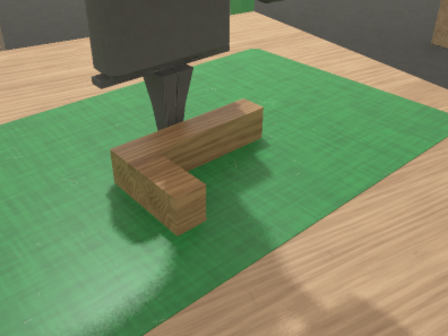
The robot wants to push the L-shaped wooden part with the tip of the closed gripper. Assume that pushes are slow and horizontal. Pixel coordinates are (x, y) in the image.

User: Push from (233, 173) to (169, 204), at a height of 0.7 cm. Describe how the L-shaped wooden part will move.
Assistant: It slides, and turns clockwise by about 10° (seen from above).
